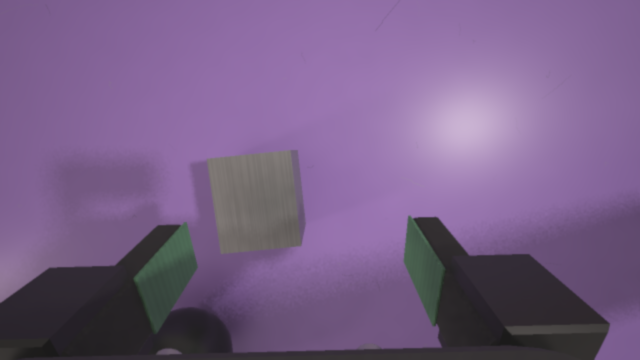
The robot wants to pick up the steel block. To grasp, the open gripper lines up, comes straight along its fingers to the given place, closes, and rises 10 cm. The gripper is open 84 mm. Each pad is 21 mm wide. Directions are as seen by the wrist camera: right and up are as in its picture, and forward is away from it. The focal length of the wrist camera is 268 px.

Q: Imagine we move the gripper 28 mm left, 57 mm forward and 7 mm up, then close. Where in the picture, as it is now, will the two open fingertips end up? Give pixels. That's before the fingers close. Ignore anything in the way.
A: [190, 211] and [328, 206]

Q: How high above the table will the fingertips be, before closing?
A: 39 mm

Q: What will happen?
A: It's held firmly, and lifts cleanly.

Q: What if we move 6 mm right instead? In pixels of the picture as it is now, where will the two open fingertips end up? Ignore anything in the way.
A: [207, 245] and [420, 239]

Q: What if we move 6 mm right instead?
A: [209, 245] and [421, 239]

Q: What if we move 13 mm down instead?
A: [192, 277] and [405, 271]

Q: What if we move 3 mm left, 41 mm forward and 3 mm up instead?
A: [223, 222] and [376, 217]

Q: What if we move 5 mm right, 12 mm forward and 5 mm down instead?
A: [216, 250] and [407, 245]

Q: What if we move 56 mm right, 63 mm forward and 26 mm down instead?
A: [328, 261] and [462, 257]

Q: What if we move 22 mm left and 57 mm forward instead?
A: [201, 222] and [339, 218]

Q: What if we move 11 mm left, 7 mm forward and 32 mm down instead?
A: [174, 317] and [373, 311]
